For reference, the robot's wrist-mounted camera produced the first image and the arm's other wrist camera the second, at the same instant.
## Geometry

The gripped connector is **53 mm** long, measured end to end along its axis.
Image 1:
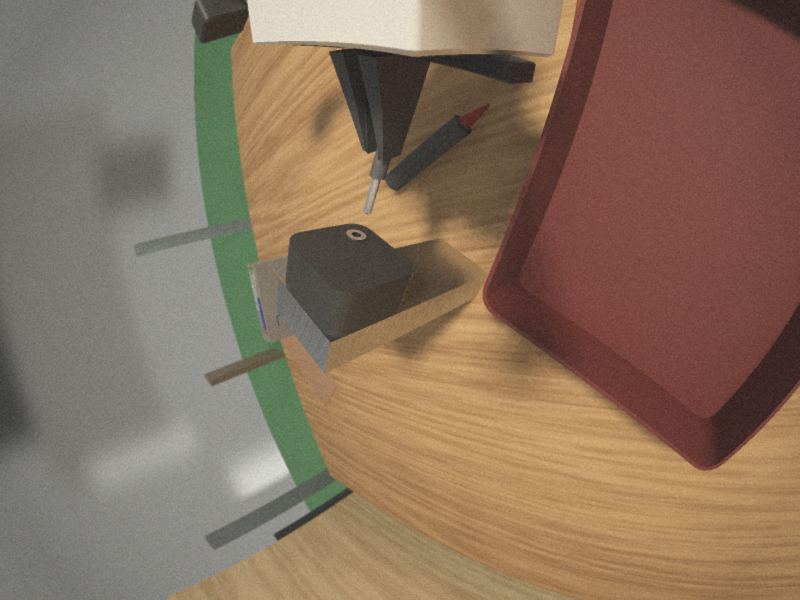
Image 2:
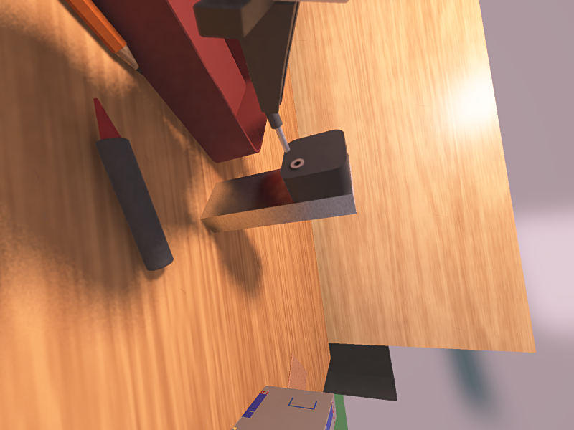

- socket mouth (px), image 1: [356, 234]
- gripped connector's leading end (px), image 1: [367, 213]
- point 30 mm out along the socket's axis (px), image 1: [372, 175]
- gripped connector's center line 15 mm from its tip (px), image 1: [375, 183]
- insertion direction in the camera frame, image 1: [-0.29, 0.75, 0.59]
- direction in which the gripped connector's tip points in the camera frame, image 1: [-0.29, 0.75, 0.59]
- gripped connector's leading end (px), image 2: [287, 150]
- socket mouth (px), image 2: [297, 163]
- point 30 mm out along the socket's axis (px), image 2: [281, 122]
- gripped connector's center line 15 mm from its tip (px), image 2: [278, 130]
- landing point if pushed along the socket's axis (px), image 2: [292, 164]
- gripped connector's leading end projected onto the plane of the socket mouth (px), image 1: [361, 233]
